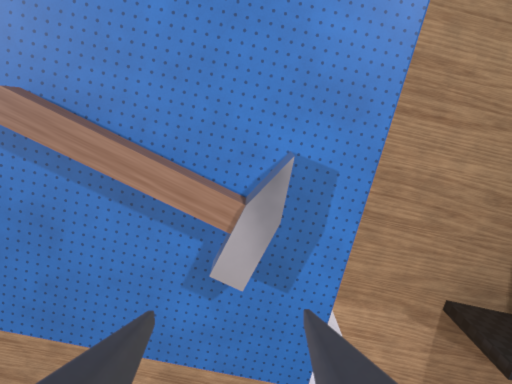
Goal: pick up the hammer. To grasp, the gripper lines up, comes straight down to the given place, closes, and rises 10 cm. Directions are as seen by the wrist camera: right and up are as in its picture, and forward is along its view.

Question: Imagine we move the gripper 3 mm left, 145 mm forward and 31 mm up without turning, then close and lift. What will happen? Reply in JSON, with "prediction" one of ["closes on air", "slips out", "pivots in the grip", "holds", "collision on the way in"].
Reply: {"prediction": "collision on the way in"}
